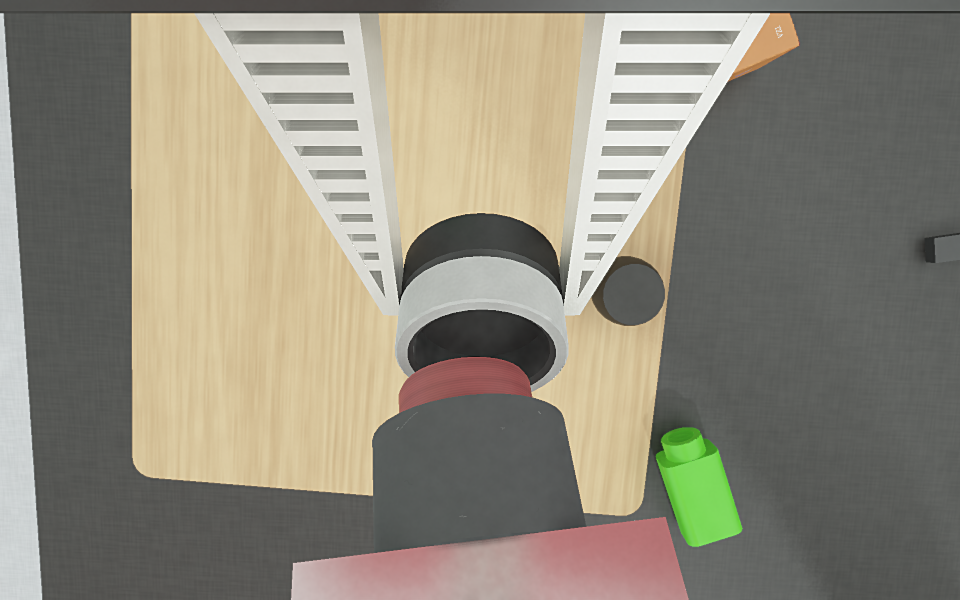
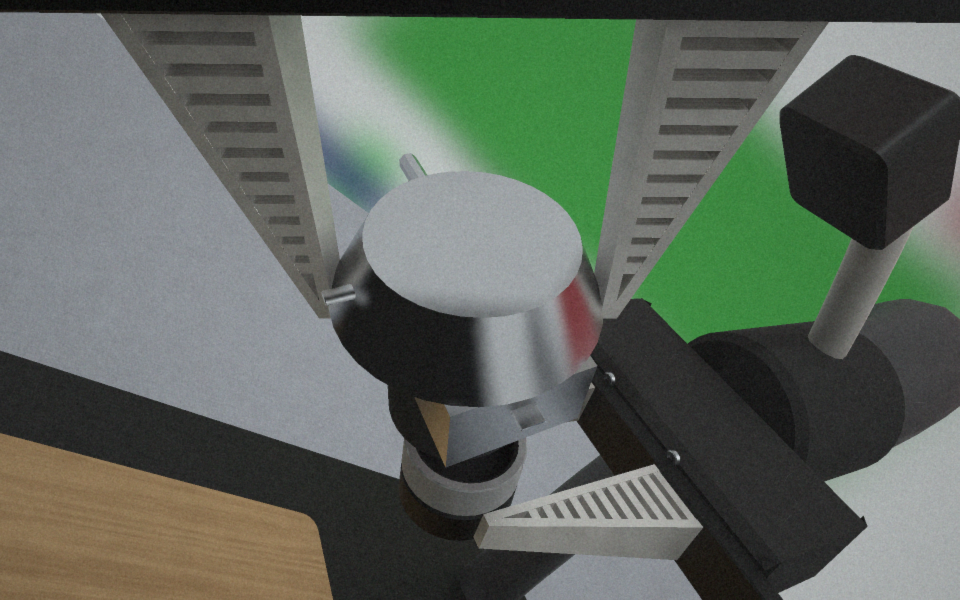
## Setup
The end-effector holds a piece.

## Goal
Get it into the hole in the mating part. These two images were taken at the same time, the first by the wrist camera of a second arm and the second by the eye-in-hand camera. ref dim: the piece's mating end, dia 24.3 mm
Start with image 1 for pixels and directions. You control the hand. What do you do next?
Tilt the piece's back end 6.6° to the left and 7.1° nearer to the camera, pivoting on its tip. Move the piece 3.2 mm to the right and 2.6 mm nearer to the camera. Then guide it straight in.
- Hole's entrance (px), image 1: (481,357)
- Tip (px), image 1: (464,387)
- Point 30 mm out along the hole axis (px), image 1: (482,516)
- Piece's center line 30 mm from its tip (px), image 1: (483,559)
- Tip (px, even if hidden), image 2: (455,418)
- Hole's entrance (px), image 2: (466,437)
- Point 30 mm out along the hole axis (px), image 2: (484,354)
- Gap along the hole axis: 4.9 mm
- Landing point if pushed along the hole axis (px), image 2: (452,430)
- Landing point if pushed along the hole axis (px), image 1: (464,365)
